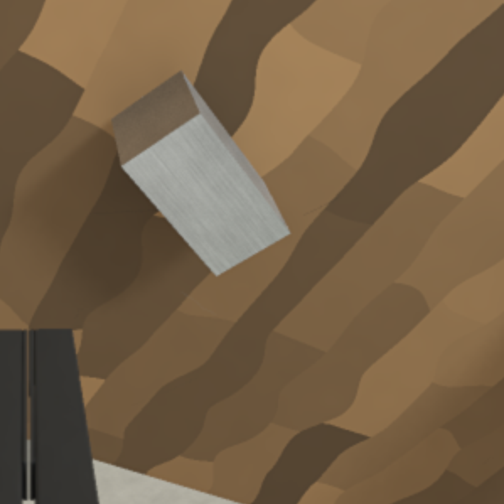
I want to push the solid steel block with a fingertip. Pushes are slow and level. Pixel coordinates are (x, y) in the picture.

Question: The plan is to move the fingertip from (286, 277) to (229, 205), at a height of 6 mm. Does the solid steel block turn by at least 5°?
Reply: No
